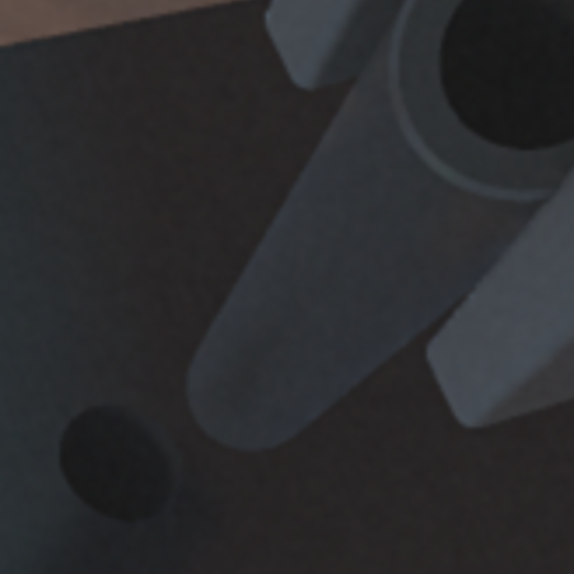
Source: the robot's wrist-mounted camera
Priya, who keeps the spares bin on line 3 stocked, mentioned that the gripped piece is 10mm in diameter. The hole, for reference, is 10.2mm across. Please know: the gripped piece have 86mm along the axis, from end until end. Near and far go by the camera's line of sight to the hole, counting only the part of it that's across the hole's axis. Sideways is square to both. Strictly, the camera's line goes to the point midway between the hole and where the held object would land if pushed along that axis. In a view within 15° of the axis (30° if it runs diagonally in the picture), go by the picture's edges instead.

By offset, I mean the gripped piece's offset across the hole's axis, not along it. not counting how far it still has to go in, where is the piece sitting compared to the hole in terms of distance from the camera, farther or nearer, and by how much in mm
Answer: farther, 7.3 mm
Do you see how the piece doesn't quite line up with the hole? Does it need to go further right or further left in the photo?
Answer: It needs to go further left.
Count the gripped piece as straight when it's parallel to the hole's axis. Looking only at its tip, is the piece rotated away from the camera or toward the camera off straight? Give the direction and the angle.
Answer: Away from the camera, 31°
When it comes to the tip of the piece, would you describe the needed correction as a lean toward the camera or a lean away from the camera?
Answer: Toward
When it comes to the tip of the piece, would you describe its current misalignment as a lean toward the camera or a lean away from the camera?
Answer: Away
